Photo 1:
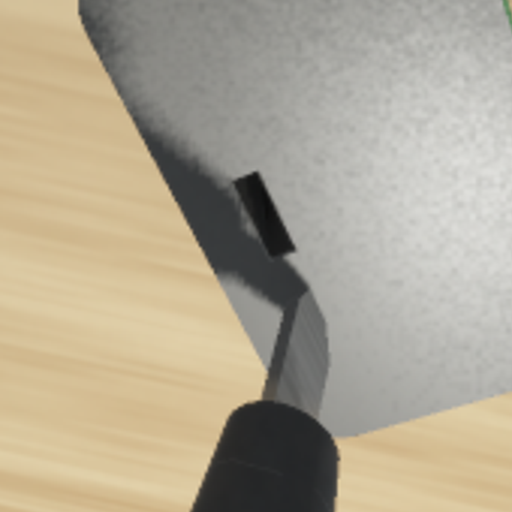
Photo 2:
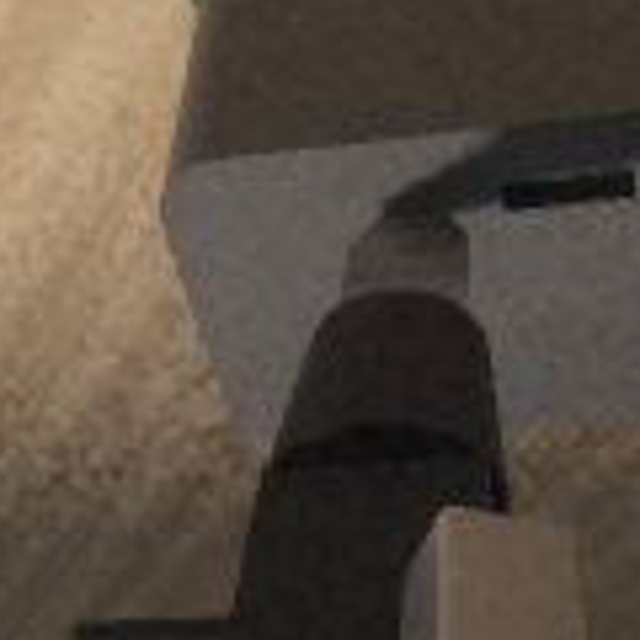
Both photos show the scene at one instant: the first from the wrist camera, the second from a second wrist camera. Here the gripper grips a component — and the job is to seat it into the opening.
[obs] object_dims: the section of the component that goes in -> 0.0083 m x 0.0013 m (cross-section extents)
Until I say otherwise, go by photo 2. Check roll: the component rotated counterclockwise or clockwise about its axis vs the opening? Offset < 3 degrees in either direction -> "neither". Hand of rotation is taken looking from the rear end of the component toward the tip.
neither
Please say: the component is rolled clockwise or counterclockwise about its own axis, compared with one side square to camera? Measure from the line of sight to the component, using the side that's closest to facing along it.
Counterclockwise
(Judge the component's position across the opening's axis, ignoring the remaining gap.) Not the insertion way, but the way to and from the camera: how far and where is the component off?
2 mm too far from the camera
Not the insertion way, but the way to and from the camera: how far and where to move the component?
2 mm closer to the camera
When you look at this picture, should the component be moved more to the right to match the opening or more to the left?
right
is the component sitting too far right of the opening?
no
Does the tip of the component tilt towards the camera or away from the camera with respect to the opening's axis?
Away
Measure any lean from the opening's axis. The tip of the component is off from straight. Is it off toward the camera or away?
away
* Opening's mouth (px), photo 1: (264, 216)
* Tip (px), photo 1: (314, 306)
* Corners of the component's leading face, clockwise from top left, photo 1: (303, 289), (310, 288), (326, 322), (319, 323)
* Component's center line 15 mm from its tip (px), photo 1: (287, 419)
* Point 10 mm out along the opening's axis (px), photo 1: (271, 280)
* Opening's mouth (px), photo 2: (569, 192)
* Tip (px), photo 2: (411, 219)
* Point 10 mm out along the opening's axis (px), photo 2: (578, 293)
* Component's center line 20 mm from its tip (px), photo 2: (396, 371)
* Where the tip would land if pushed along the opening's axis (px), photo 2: (411, 217)
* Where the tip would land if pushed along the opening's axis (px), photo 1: (314, 304)
